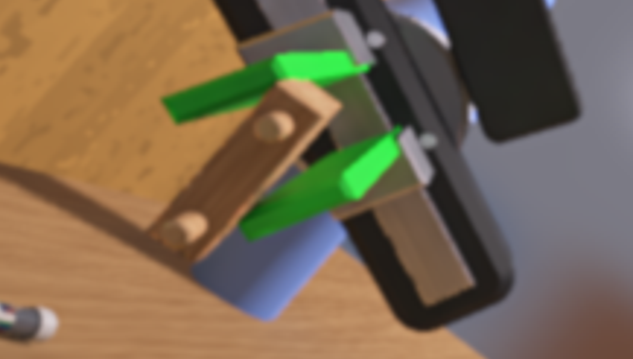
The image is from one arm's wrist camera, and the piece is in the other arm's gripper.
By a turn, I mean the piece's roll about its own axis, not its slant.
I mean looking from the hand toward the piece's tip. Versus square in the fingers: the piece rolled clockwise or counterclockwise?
clockwise

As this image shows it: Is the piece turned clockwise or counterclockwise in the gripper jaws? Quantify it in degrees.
counterclockwise, 26°

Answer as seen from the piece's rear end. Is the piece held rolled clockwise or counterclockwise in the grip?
clockwise

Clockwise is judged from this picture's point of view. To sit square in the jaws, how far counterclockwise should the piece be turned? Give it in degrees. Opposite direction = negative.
-26
